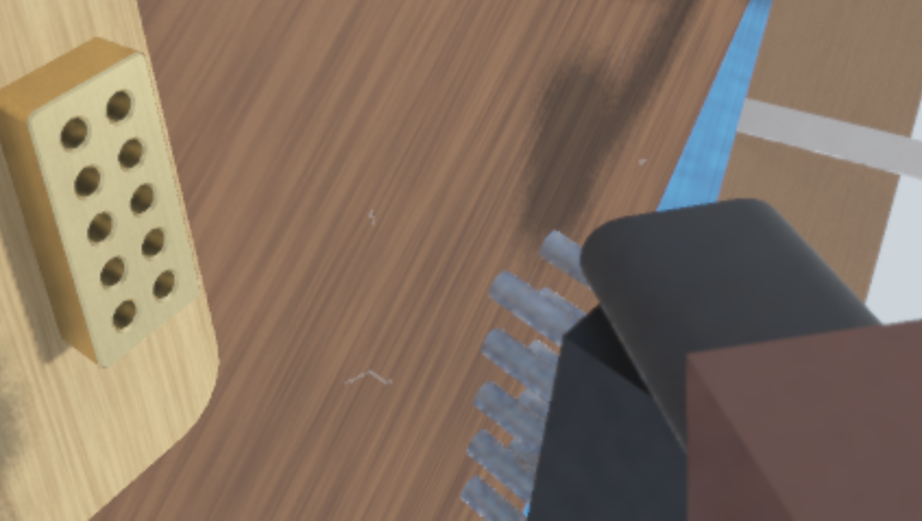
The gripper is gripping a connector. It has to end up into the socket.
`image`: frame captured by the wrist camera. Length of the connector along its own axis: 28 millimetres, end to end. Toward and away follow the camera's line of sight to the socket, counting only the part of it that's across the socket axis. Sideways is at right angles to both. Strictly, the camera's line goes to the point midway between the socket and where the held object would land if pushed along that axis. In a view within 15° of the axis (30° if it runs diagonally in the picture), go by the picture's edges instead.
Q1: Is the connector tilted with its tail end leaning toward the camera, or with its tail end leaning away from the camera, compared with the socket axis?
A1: away
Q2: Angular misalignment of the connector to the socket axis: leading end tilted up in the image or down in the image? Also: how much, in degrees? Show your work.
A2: Leading end at (507, 372)
10 mm back along its center line: (590, 435)
If it were straight, that would be at (595, 417)
The difference has a component of 18.4 px down in the image
At about 10.28 px/mm, that's 18.4 / 10.28 = 1.8 mm
Its tail end leans asin(1.8 / 10) = 10° that way, so its leading end points up in the image
=> up, 10°
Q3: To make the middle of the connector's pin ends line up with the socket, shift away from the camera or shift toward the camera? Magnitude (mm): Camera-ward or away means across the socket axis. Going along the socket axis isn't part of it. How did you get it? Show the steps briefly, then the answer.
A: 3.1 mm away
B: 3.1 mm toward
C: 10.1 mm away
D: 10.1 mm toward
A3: Leading end at (507, 372), socket at (123, 214)
Gap along the axis ≈ 59.7 mm
Pushed straight in, it lands at (151, 192)
Its miss has a component of 15.0 px away from the camera
Scale that way ≈ 4.85 px/mm
Offset = 15.0 / 4.85 = 3.1 mm
=> B
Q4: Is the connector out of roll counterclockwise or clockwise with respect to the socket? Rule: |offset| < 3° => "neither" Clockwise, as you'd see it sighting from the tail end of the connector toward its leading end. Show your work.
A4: Across its leading end, its midline runs from (474, 401) to (538, 344)
Matched to the socket, that would run from (474, 402) to (538, 344)
So it's rolled about 2° clockwise
=> neither
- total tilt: 12°
